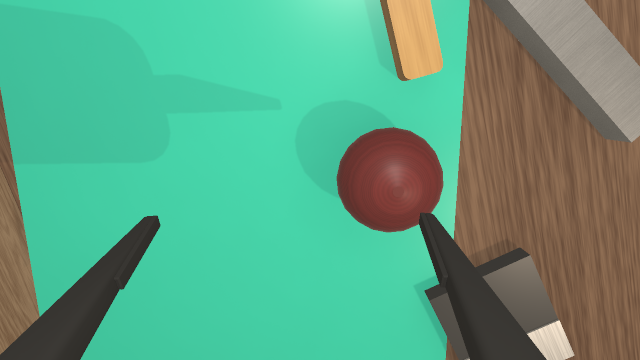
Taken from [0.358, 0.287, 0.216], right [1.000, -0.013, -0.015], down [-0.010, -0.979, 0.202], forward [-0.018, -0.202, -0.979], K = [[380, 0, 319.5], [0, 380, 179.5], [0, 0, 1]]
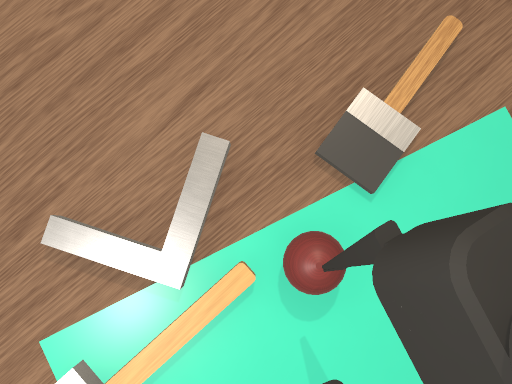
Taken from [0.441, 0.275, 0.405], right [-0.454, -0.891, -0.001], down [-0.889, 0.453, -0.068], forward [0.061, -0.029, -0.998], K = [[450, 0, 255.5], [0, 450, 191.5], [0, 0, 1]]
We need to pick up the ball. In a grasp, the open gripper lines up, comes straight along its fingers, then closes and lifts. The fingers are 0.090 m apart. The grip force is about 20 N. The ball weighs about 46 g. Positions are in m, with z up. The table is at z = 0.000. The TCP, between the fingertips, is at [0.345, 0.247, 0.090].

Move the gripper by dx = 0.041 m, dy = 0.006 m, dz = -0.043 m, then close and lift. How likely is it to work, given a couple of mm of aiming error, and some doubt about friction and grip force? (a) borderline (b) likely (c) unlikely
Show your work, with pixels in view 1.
Open fingertips: [289, 178] and [488, 175]
Their height above the table: 0.047 m
Way in: clear.
The fingers overlap it by 0.007 m from their tips.
They meet a corner or a slope.
That's too steep for friction to hold.
Answer: c
